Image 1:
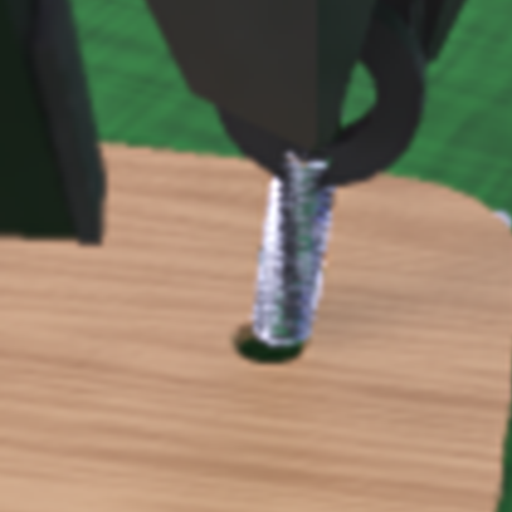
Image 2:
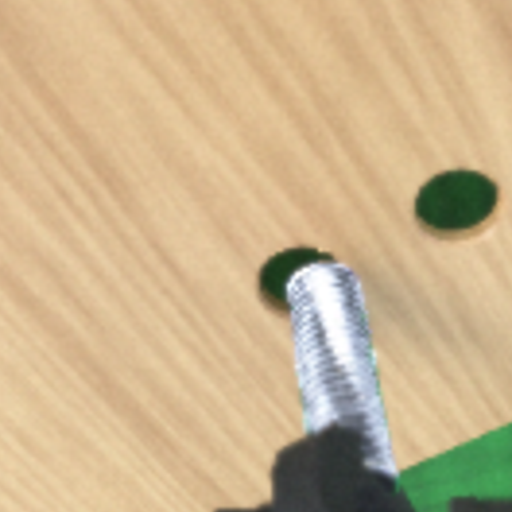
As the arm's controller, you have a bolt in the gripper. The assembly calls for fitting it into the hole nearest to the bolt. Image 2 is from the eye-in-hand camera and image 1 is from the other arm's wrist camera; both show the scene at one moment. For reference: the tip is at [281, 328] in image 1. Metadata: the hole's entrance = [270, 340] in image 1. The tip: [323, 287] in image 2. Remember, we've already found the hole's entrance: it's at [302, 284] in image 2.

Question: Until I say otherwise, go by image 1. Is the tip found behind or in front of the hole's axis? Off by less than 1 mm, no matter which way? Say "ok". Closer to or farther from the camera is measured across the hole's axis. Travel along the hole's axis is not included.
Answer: Behind
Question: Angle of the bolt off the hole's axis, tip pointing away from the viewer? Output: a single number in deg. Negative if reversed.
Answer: 0.3
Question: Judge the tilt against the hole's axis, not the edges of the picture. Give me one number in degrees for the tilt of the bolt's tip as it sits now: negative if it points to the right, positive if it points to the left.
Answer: +5.8°
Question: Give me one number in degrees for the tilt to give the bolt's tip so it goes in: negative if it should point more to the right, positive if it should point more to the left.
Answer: -5.8°
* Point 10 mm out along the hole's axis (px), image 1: [272, 275]
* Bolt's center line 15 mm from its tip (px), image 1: [297, 231]
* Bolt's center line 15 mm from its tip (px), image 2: [340, 391]
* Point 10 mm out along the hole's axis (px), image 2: [305, 345]
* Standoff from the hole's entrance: 0.7 mm
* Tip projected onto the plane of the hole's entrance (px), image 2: [323, 283]
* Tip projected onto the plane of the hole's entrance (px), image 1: [281, 333]
